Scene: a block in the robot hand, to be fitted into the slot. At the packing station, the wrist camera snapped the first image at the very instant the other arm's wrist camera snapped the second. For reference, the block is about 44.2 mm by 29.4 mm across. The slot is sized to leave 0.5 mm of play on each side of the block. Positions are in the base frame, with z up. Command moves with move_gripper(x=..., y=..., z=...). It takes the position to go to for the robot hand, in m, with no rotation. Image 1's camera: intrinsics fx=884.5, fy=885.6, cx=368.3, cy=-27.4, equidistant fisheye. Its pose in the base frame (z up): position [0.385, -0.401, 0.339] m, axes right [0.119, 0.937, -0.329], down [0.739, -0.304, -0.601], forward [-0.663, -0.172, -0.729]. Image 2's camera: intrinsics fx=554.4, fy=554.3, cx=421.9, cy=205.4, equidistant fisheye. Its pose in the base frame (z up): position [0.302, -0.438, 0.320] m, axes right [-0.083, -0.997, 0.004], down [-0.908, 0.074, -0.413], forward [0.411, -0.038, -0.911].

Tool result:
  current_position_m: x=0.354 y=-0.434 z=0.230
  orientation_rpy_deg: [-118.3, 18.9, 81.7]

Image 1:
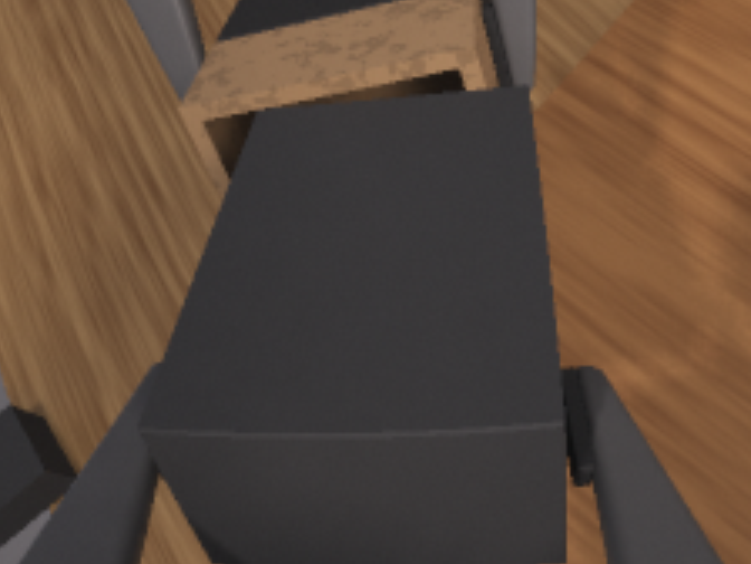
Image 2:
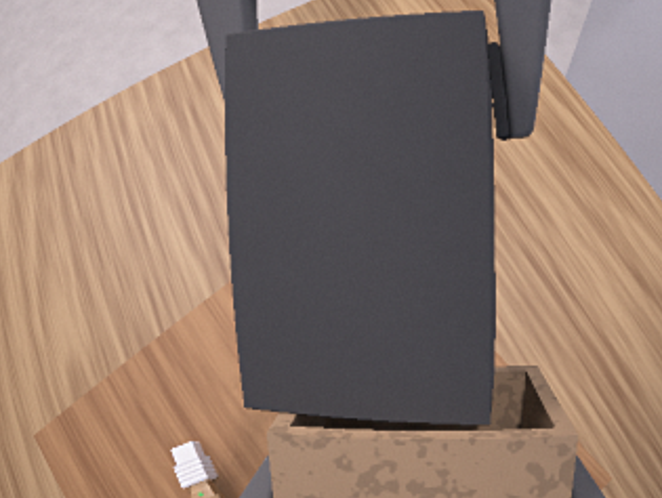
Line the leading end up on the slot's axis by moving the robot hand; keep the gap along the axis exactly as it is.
move_gripper(x=0.353, y=-0.442, z=0.231)
